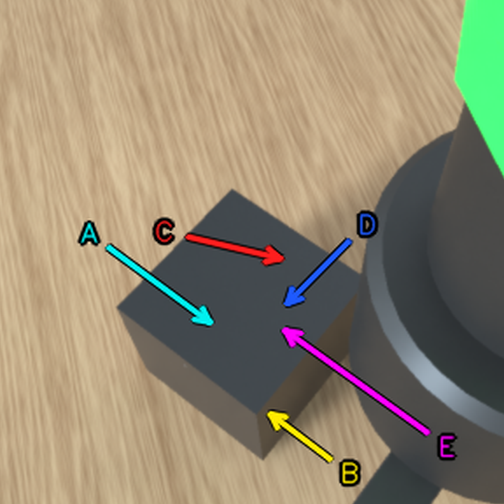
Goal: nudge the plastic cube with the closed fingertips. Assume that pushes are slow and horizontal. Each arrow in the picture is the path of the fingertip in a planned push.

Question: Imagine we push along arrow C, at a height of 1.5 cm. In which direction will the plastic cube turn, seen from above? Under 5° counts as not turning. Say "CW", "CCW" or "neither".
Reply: CW
